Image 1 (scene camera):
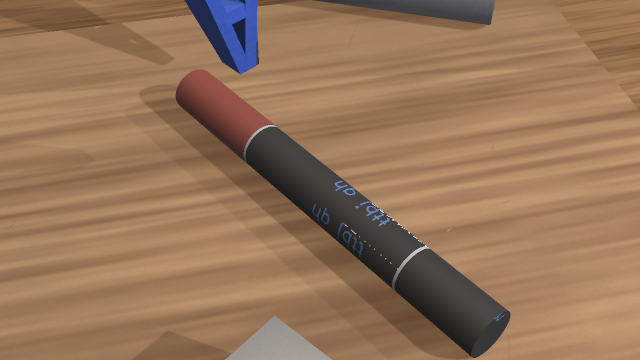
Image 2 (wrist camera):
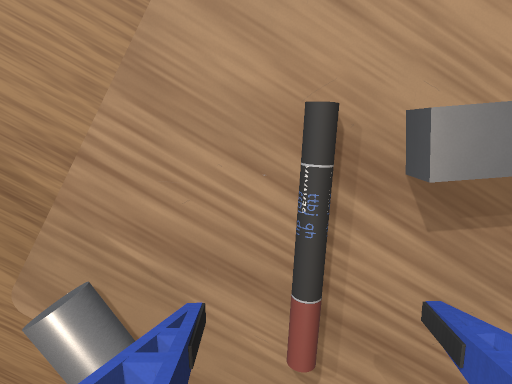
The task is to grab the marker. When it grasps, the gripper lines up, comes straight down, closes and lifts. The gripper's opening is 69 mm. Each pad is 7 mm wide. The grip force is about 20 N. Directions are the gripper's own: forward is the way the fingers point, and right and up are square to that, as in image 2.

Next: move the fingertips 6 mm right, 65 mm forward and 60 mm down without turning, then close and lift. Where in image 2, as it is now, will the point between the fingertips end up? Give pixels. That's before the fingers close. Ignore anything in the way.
[303, 345]

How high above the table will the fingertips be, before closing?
9 mm

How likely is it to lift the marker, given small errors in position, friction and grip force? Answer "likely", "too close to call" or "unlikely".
too close to call

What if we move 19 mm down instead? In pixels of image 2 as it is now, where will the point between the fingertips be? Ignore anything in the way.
[312, 362]

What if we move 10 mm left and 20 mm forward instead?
[278, 282]

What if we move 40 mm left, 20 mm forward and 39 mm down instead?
[205, 373]

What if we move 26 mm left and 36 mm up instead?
[227, 204]

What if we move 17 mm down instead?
[312, 358]

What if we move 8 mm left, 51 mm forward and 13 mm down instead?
[280, 277]

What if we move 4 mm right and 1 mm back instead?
[325, 312]
